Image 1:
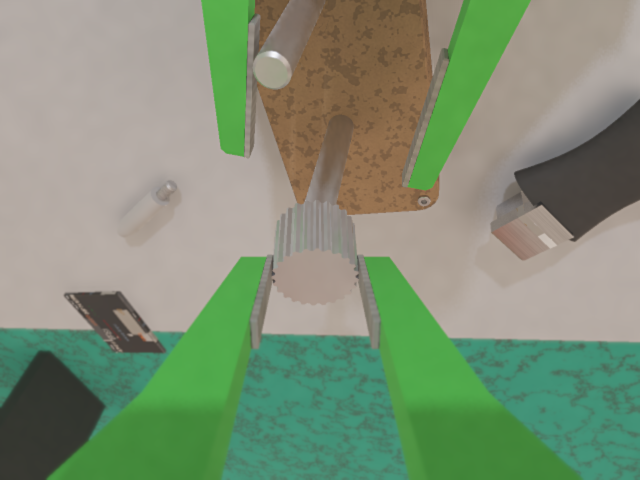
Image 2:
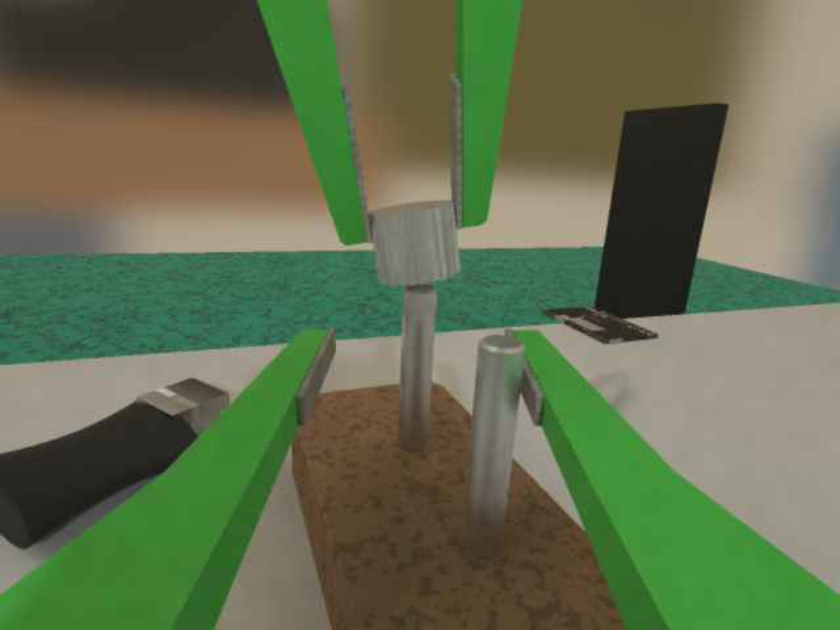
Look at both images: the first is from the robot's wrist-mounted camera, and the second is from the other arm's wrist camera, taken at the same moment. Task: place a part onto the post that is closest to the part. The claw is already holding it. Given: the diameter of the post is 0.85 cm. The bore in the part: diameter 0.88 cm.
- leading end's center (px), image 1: (315, 230)
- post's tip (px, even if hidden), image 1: (316, 216)
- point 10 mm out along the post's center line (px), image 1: (309, 242)
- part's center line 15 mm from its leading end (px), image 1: (315, 272)
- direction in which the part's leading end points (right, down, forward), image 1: [0.00, -0.71, 0.71]
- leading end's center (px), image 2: (419, 273)
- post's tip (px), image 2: (420, 286)
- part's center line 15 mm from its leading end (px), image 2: (411, 215)
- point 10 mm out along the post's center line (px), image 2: (422, 247)
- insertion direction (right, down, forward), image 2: [-0.05, 0.95, 0.29]
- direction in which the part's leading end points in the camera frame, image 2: [0.13, 0.94, 0.32]
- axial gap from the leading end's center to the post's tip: 2.9 mm
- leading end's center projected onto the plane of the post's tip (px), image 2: (419, 284)
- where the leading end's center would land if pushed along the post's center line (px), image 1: (317, 223)
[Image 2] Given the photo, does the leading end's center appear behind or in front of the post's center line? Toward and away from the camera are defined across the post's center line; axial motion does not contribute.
behind
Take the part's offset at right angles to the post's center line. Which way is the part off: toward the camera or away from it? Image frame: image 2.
Away from the camera, 2.3 mm.
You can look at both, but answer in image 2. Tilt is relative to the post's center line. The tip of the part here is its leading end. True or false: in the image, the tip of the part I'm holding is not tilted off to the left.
True
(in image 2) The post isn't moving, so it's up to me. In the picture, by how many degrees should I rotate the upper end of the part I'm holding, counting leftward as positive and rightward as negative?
-10°
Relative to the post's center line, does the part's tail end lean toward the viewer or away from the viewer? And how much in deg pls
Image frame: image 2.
toward, 2 deg
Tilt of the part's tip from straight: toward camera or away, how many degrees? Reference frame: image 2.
Away, 2°
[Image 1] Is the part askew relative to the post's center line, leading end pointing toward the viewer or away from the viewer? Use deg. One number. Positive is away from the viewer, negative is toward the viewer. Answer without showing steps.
2
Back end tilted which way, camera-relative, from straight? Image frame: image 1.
Toward the camera.
